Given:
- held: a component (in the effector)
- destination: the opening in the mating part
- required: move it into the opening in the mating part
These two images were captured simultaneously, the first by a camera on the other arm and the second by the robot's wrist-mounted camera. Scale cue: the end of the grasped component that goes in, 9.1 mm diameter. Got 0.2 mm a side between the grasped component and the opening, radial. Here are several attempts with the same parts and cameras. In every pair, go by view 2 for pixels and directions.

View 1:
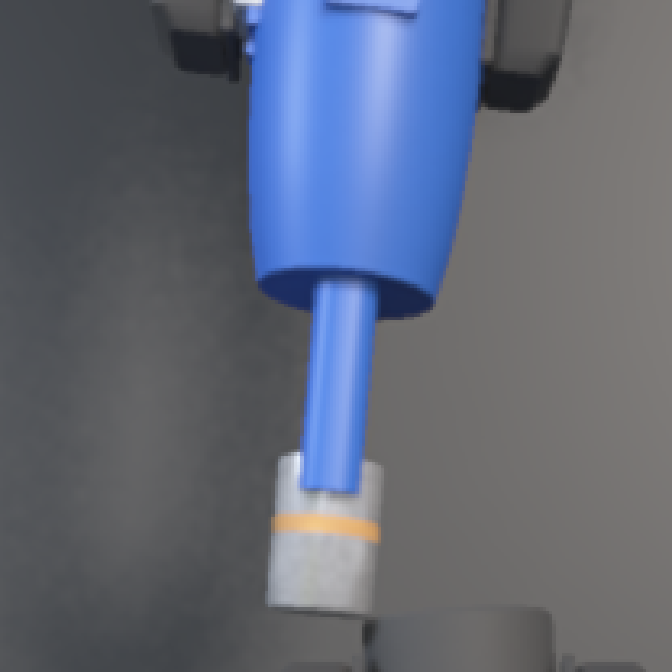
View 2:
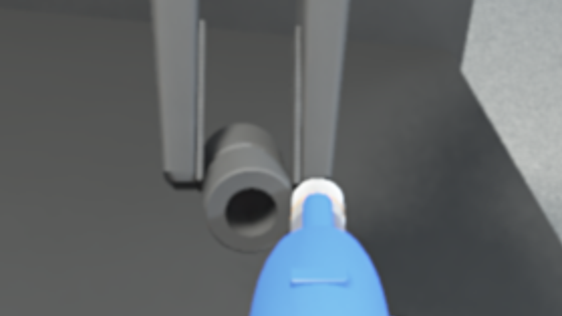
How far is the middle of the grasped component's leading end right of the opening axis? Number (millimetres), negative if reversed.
11.9

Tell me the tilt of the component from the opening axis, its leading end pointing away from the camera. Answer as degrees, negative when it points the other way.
3
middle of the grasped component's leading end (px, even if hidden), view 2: (317, 202)
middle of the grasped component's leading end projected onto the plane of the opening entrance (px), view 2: (317, 200)
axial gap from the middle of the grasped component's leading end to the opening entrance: 0.8 mm

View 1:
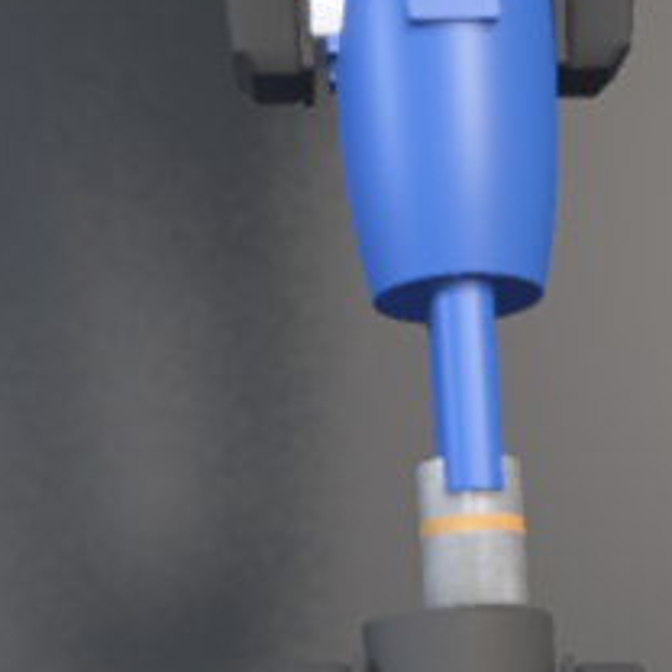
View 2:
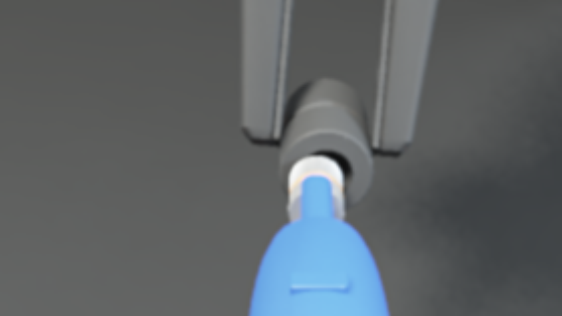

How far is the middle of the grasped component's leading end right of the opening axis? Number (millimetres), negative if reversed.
-1.8

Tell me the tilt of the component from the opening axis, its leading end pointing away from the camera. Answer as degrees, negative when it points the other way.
0
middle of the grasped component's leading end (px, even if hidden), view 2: (315, 179)
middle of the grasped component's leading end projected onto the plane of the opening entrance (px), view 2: (315, 177)
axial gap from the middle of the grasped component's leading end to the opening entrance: 0.6 mm

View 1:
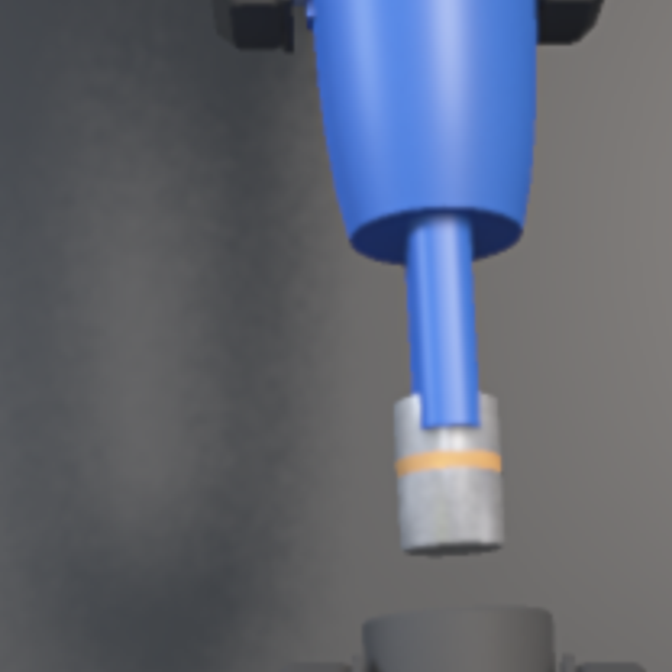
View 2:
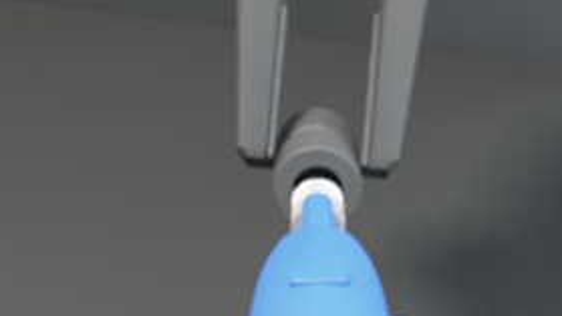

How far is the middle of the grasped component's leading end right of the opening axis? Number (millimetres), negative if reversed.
0.0

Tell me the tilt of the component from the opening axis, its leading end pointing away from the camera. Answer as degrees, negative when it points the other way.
0
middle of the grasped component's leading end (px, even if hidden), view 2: (317, 202)
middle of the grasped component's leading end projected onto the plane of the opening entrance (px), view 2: (317, 190)
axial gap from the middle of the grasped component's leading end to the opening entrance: 5.9 mm

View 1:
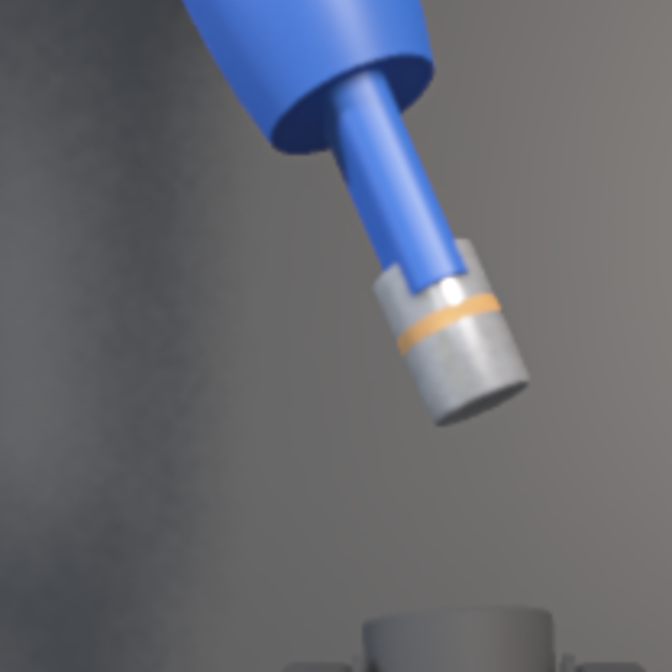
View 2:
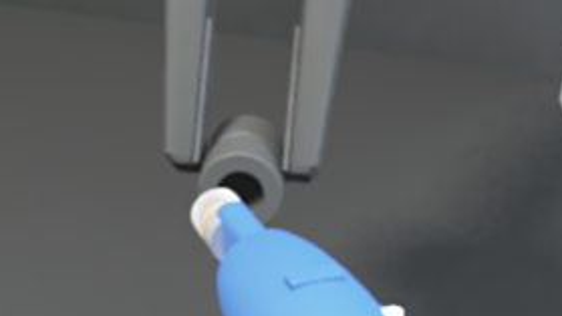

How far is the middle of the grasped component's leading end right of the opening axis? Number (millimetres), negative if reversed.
-3.6

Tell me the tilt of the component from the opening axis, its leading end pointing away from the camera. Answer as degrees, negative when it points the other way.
6
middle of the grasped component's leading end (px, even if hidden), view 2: (216, 212)
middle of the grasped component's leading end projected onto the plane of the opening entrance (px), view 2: (224, 177)
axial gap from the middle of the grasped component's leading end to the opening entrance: 17.6 mm

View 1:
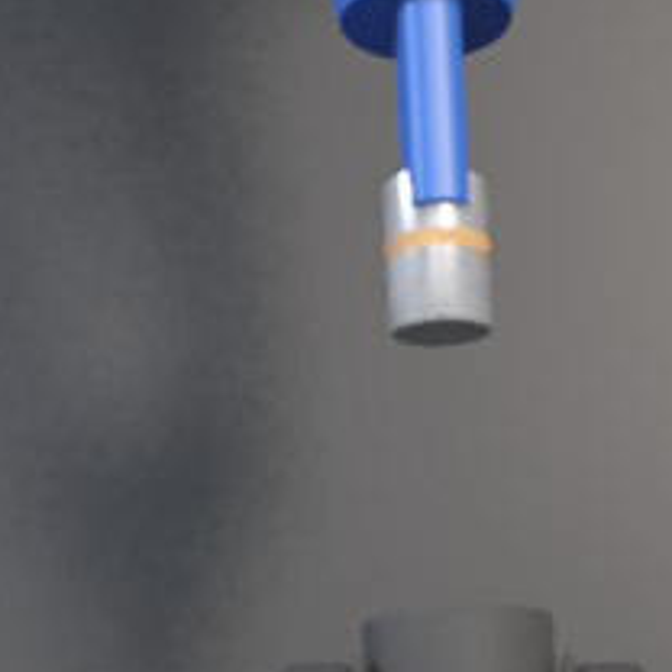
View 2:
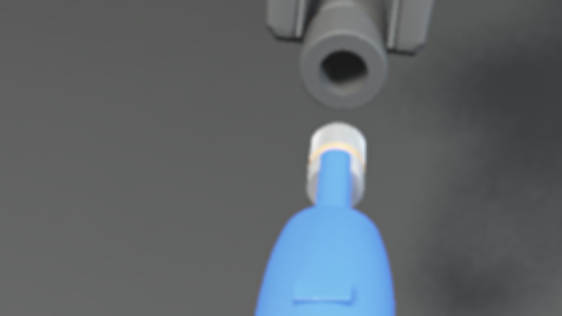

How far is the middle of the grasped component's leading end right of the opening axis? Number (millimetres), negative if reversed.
0.0

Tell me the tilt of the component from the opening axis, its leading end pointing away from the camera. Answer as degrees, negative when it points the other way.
0
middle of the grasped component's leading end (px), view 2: (338, 145)
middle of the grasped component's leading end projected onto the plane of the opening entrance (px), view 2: (343, 72)
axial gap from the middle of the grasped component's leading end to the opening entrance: 24.7 mm

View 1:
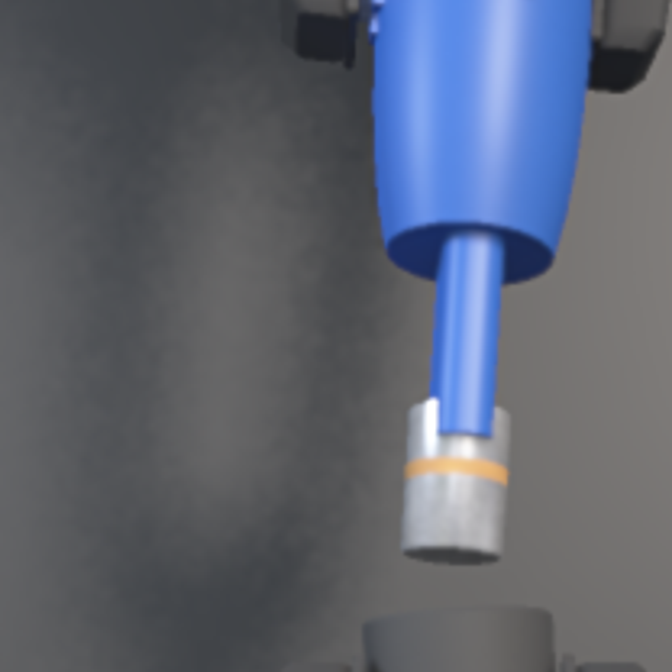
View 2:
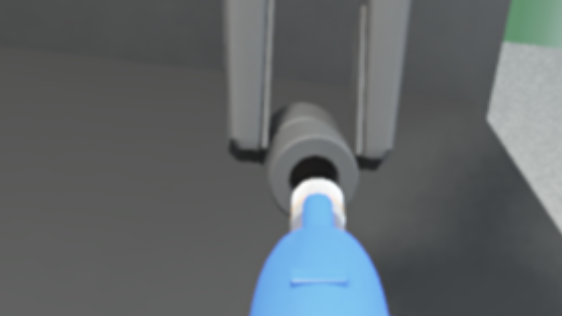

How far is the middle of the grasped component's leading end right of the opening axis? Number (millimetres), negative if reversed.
-0.8

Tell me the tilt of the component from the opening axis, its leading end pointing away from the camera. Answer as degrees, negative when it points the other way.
0
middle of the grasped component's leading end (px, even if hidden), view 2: (317, 202)
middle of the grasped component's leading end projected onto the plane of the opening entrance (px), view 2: (313, 192)
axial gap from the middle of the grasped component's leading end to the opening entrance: 5.6 mm
